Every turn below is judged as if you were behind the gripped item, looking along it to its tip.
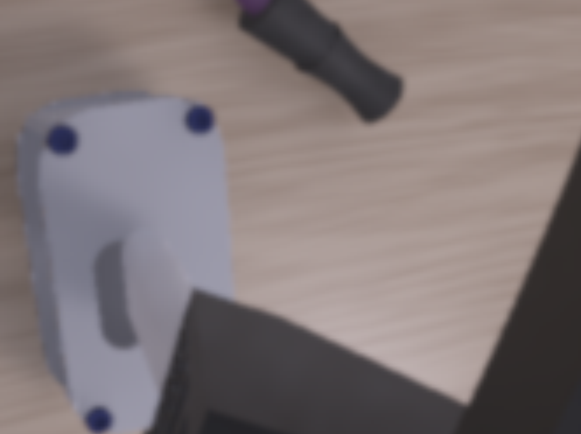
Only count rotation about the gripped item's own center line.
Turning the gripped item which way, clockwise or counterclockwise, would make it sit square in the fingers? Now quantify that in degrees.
clockwise, 23.1 degrees
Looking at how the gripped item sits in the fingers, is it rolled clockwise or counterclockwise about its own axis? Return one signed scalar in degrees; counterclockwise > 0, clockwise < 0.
23.1
